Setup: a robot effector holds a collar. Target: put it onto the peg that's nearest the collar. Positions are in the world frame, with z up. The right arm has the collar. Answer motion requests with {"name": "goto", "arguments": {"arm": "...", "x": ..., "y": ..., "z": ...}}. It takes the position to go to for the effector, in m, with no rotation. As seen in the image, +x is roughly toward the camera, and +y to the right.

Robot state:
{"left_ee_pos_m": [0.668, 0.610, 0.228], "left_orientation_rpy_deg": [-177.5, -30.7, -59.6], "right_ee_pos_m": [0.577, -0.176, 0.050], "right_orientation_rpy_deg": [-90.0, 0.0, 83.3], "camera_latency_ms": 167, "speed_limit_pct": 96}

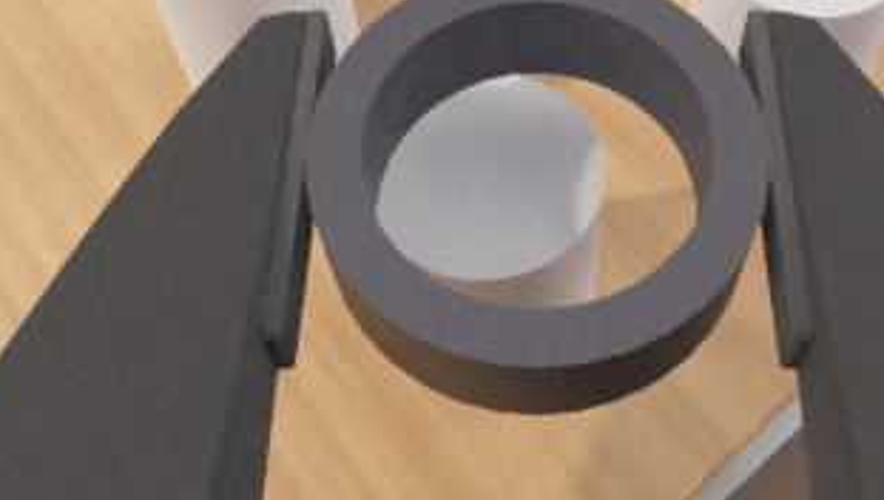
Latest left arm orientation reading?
[-177.5, -30.7, -59.6]
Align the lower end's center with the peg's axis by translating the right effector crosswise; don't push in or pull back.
{"name": "goto", "arguments": {"arm": "right", "x": 0.570, "y": -0.180, "z": 0.050}}
